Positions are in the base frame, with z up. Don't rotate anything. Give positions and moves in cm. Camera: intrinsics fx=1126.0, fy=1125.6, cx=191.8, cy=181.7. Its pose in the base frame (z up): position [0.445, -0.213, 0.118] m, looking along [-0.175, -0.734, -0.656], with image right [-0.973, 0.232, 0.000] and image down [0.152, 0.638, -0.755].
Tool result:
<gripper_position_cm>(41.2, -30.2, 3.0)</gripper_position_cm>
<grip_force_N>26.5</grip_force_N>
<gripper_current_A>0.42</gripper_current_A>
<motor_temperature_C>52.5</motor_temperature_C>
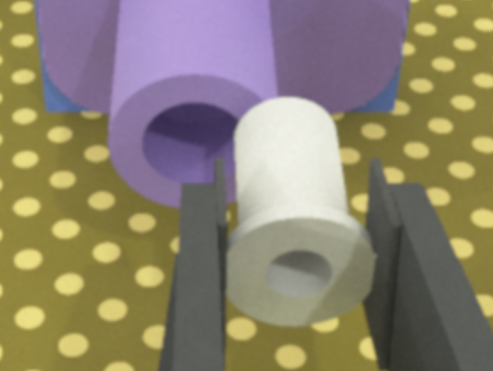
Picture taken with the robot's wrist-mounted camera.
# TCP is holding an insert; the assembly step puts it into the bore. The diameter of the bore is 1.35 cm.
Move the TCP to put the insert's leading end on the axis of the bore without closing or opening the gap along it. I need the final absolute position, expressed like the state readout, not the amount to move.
(42.3, -30.5, 2.7)

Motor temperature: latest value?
52.5 C

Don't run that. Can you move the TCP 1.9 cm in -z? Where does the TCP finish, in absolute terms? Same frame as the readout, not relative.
(41.2, -30.2, 1.1)
